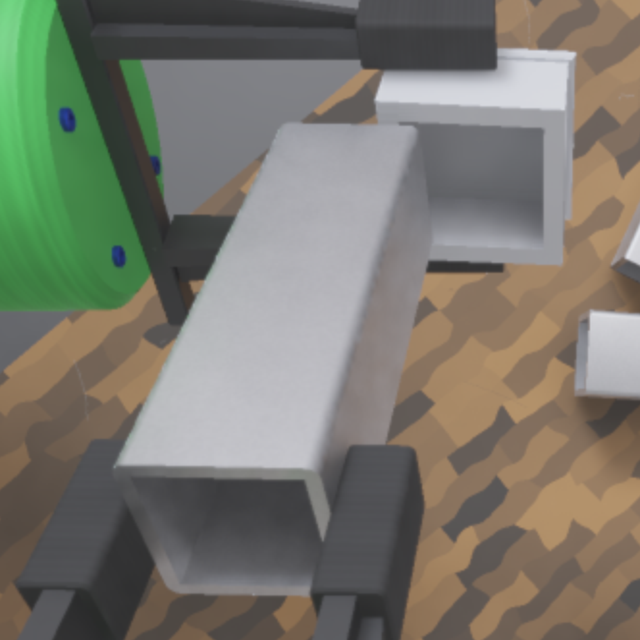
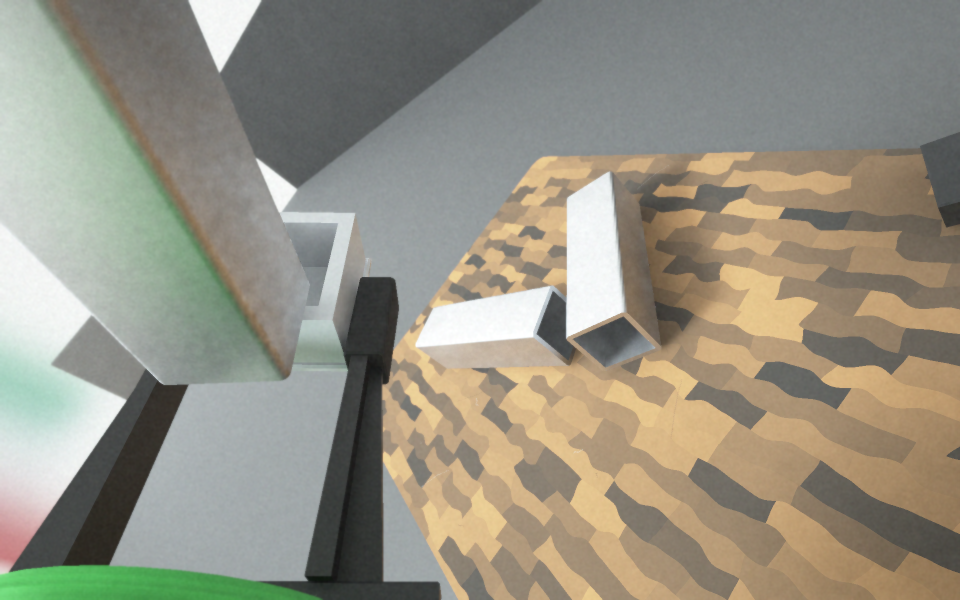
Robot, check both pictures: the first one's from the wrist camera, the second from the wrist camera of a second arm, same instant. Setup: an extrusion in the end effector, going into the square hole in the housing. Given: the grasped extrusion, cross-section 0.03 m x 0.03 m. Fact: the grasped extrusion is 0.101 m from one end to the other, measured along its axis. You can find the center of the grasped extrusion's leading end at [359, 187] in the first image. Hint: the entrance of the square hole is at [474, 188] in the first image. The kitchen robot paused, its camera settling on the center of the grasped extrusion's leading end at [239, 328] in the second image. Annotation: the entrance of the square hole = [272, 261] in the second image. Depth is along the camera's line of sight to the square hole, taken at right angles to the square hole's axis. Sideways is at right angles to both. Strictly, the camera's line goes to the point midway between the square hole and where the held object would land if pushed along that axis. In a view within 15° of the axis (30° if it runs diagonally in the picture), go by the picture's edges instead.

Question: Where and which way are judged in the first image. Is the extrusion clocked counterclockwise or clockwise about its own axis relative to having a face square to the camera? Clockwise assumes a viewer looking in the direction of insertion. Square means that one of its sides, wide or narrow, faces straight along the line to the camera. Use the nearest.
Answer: Counterclockwise

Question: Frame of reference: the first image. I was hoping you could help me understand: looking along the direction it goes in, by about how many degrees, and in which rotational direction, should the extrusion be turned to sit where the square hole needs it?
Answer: 1.8° clockwise

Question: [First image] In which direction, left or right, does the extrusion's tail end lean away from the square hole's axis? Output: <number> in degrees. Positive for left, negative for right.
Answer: 0.9

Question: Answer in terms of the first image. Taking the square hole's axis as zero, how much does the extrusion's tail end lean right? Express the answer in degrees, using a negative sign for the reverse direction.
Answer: -0.9

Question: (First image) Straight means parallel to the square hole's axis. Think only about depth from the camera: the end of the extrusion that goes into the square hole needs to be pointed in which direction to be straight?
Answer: Toward the camera

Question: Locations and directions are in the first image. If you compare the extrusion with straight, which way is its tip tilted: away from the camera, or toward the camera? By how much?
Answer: Away from the camera, 1.9 degrees
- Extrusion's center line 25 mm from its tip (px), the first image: [337, 251]
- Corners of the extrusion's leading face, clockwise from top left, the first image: [277, 122], [418, 125], [433, 247], [305, 244]
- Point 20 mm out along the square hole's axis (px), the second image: [249, 207]
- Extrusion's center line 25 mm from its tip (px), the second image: [194, 260]
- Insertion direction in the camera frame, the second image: [-0.02, 0.62, 0.78]
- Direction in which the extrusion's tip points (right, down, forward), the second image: [0.02, 0.62, 0.79]
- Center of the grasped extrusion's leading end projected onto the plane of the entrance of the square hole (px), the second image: [244, 336]
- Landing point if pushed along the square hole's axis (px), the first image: [361, 179]
